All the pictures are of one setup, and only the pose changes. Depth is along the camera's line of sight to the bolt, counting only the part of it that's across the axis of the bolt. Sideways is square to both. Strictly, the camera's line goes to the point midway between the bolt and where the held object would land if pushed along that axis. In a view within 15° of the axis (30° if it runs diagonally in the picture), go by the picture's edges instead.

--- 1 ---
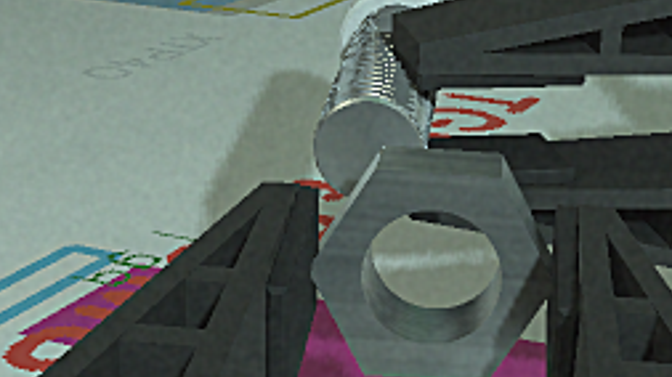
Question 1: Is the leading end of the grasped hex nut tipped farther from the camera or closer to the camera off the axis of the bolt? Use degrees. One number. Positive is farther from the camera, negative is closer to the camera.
7
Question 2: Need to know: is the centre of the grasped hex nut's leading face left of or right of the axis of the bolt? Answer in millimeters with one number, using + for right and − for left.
8.6
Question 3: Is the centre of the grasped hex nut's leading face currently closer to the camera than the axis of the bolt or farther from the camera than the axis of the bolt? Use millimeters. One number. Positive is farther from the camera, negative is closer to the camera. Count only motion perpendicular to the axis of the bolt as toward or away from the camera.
2.8
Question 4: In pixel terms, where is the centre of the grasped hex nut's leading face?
[436, 246]

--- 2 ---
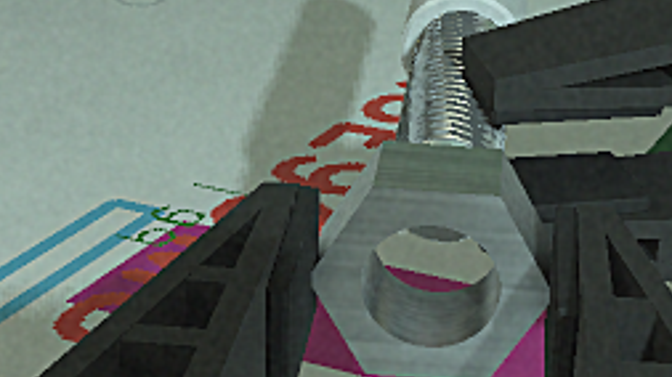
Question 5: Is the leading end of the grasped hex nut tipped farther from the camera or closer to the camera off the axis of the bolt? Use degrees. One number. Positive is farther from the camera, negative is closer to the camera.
0
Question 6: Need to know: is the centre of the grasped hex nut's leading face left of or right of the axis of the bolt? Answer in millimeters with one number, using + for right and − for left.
0.1
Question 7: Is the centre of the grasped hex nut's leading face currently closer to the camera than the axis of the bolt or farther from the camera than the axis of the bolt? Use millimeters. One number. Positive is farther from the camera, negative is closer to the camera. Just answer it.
0.1
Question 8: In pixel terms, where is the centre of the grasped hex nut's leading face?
[437, 235]

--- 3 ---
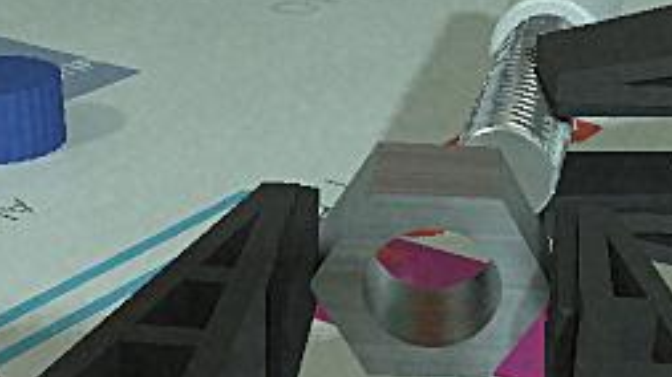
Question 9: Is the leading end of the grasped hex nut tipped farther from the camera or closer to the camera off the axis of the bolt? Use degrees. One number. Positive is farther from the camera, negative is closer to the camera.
0
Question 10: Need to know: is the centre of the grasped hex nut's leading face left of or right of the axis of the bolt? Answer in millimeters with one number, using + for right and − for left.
-4.3
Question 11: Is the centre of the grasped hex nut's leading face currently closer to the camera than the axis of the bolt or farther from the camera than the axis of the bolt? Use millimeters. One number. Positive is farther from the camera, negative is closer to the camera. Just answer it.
-2.0
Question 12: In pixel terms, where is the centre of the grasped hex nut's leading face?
[433, 232]

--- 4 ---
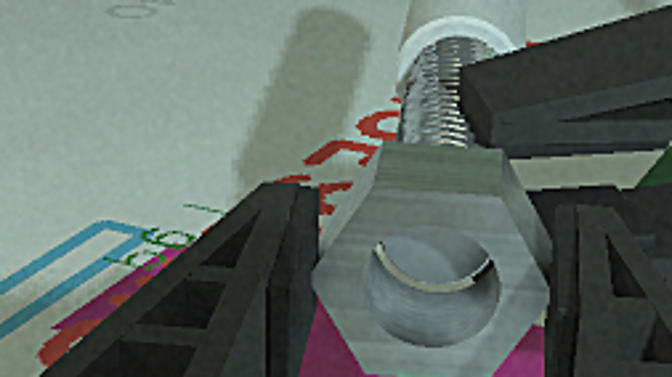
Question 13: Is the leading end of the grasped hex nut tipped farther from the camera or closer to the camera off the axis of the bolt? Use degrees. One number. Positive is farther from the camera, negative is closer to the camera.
0
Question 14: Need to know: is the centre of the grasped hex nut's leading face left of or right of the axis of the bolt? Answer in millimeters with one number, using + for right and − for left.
0.0
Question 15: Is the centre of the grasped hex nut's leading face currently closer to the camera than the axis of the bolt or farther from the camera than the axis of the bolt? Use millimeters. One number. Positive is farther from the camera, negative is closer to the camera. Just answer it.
0.1
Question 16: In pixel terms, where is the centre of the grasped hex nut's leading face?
[437, 235]

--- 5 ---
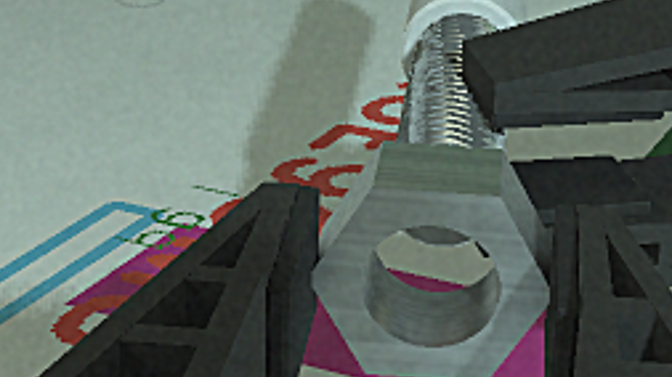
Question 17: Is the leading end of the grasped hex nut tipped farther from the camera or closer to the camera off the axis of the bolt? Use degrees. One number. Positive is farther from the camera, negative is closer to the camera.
0
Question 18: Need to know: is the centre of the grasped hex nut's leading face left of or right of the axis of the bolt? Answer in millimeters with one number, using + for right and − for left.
0.0
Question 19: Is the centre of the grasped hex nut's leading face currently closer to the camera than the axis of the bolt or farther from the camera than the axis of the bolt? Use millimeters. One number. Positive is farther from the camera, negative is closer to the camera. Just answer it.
0.0
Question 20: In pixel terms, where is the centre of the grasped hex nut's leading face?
[437, 235]

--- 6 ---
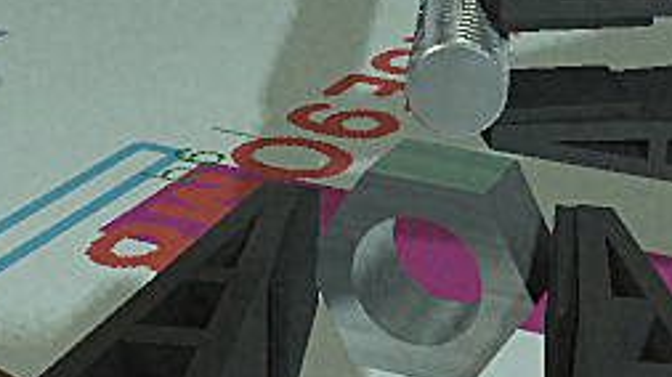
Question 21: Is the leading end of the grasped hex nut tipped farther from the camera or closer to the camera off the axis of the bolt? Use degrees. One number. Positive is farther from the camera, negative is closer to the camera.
4
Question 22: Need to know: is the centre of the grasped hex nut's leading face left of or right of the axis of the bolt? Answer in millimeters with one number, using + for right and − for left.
1.8
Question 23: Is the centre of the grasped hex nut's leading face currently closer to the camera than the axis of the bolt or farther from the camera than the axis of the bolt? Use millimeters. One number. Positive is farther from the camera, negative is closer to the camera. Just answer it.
2.7
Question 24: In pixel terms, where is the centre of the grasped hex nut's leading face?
[454, 241]

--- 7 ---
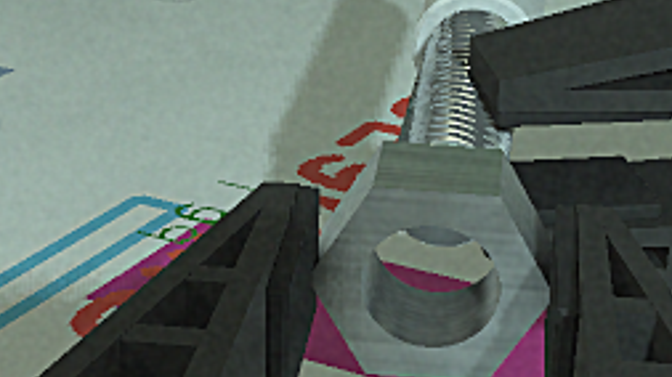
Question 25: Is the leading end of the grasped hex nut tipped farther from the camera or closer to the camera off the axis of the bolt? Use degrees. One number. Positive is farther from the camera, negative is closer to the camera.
0
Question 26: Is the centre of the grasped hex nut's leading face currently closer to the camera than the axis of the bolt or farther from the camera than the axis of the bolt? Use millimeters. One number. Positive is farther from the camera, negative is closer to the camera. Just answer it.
1.6
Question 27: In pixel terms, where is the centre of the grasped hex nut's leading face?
[437, 235]

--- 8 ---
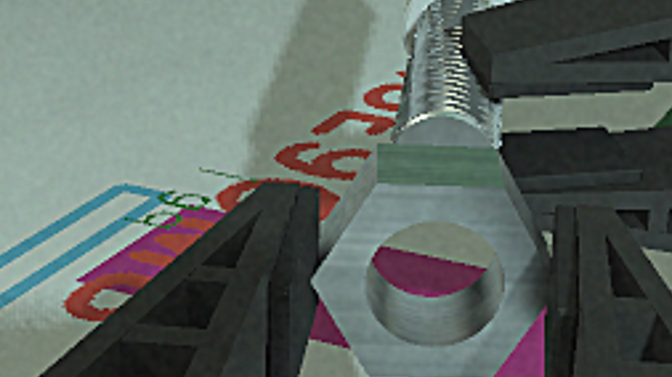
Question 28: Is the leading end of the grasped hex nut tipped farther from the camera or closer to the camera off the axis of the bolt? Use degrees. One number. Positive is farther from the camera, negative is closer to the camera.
4
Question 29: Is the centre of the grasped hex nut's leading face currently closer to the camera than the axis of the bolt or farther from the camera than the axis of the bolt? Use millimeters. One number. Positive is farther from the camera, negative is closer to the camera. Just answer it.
0.1
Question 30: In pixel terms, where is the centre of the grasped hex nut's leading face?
[431, 238]
